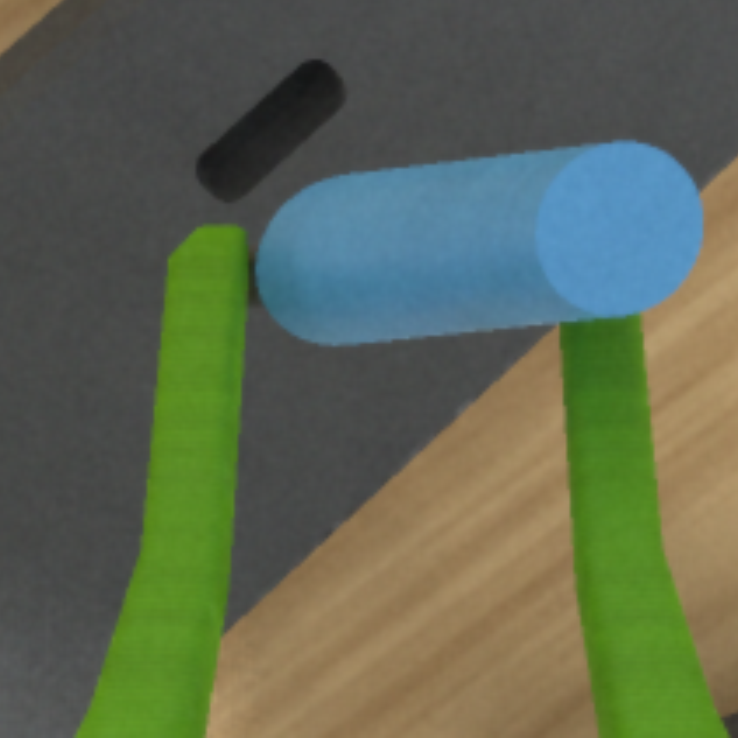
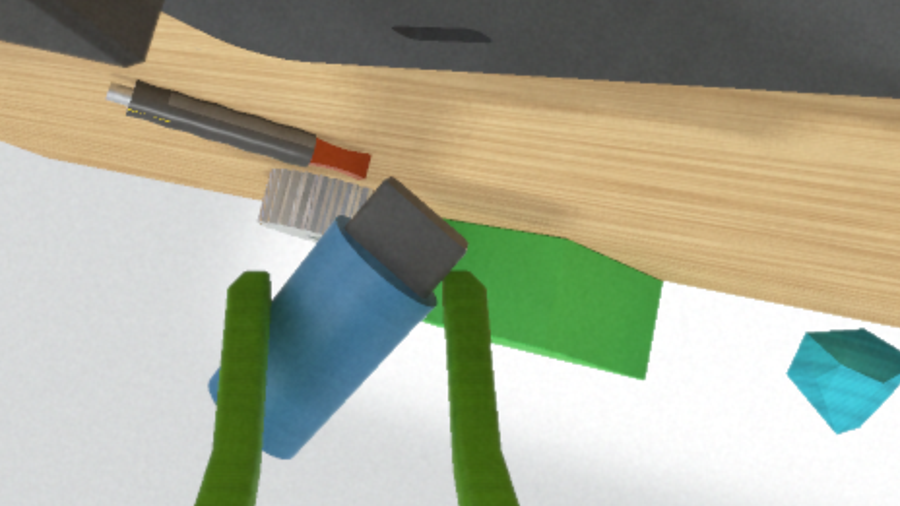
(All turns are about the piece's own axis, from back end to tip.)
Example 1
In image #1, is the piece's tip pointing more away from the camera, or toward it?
Away

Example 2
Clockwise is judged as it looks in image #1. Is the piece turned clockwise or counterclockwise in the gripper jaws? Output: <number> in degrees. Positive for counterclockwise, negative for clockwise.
15
